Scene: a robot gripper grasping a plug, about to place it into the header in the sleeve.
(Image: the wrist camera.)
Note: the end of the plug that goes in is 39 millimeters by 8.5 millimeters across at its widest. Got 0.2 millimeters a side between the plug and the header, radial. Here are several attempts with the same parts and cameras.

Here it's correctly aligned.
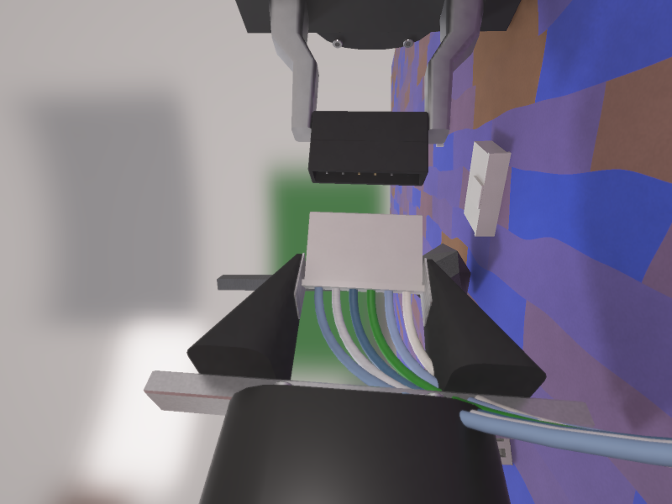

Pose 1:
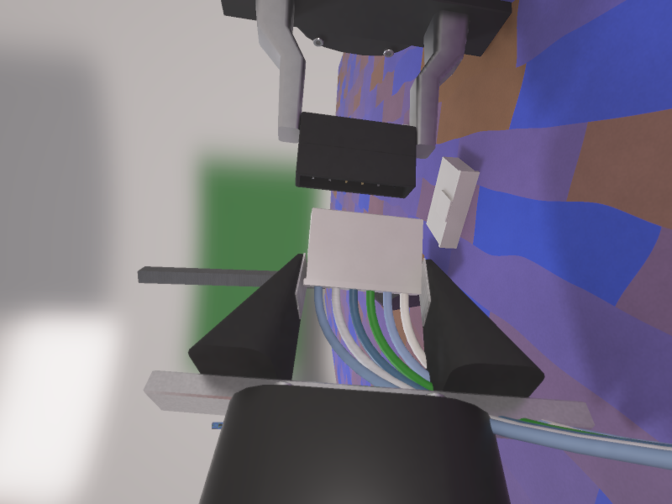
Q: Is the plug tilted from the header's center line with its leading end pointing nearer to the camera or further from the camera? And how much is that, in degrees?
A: nearer, 2.9°

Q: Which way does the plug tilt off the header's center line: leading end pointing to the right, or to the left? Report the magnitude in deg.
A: right, 0.9°

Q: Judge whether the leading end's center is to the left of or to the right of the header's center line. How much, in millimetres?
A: right, 5 mm

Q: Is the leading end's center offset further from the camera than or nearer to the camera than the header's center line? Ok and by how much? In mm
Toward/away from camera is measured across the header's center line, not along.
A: further, 1 mm

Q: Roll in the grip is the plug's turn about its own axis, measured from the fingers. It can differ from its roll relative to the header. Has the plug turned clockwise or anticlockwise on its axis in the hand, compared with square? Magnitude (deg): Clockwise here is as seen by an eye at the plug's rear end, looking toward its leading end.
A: clockwise, 11.3°
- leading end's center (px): (366, 216)
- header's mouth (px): (354, 186)
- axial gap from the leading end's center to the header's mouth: 11 mm

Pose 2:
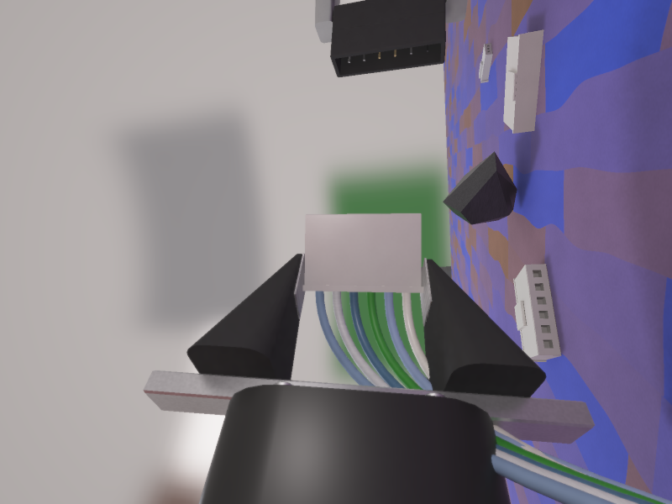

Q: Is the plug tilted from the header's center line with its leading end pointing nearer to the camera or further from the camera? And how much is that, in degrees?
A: nearer, 11.3°

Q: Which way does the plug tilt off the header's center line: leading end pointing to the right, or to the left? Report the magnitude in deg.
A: left, 1.9°

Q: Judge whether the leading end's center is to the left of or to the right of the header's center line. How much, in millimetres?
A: left, 7 mm

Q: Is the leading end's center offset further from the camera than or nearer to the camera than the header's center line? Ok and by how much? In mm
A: further, 1 mm

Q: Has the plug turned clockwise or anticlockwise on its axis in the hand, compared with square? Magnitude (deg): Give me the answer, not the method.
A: anticlockwise, 2.3°
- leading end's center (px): (362, 215)
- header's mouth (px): (387, 60)
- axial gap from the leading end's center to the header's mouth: 63 mm
